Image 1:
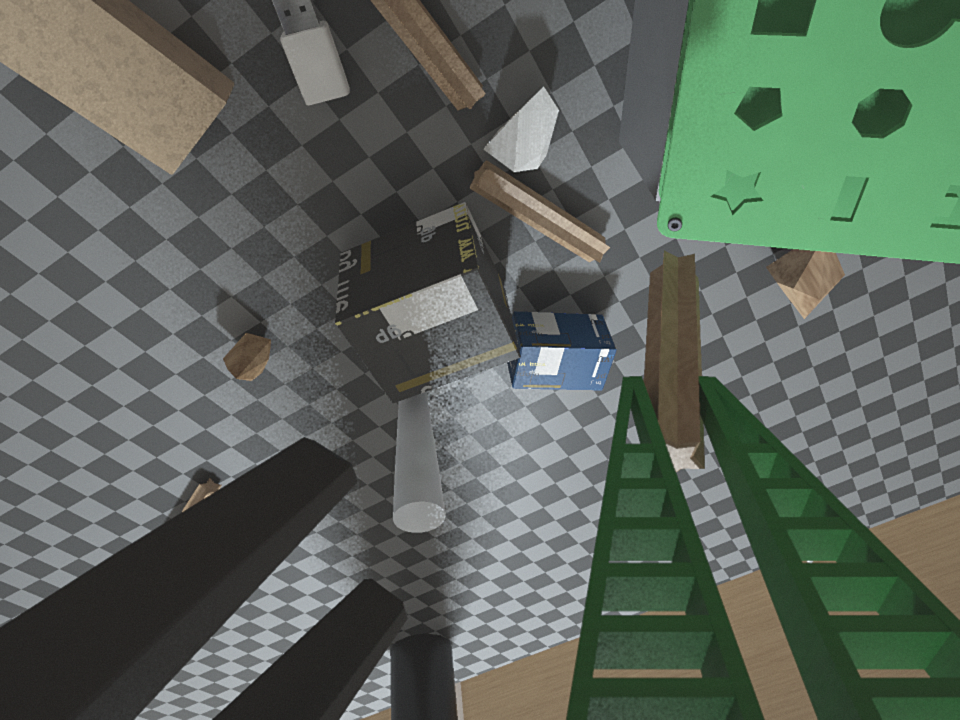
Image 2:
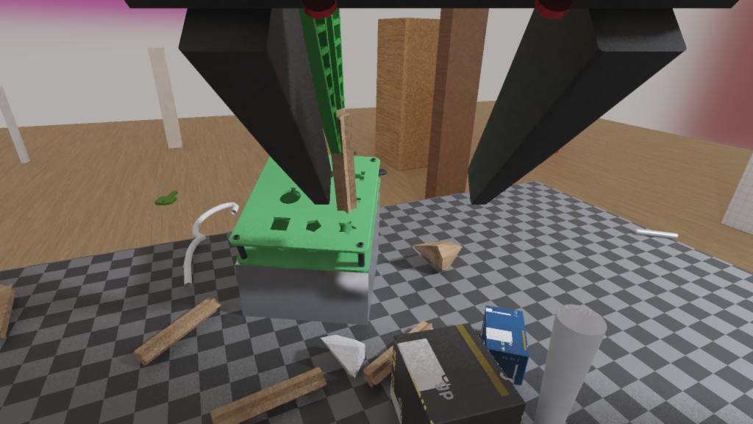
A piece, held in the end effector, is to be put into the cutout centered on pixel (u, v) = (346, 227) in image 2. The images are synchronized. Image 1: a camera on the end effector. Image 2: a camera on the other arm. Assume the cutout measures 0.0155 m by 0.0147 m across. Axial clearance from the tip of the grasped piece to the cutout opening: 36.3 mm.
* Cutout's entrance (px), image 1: x=738, y=191
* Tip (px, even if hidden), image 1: x=675, y=267
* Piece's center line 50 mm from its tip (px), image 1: x=674, y=397
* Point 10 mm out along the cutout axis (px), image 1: x=740, y=207
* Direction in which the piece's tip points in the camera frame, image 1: [0.22, -0.66, 0.72]
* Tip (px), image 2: x=346, y=207
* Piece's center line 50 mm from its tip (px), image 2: x=340, y=141
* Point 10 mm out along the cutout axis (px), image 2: x=345, y=217
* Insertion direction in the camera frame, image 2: [0.00, 0.72, 0.69]
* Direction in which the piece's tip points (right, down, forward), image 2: [0.01, 0.72, 0.69]
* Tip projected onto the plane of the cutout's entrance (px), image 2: x=349, y=245
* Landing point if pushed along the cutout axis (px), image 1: x=676, y=201
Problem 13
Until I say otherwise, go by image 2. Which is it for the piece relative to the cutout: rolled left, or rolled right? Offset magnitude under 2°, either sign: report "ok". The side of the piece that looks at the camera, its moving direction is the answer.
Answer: ok
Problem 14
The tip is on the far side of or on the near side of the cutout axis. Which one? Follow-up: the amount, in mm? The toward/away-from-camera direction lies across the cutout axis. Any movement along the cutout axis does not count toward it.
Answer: Near side, 17.9 mm
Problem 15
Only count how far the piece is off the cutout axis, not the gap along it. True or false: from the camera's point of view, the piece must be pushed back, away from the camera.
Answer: True
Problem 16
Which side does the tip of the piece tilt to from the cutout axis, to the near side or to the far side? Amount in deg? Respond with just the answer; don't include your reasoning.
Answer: 0°
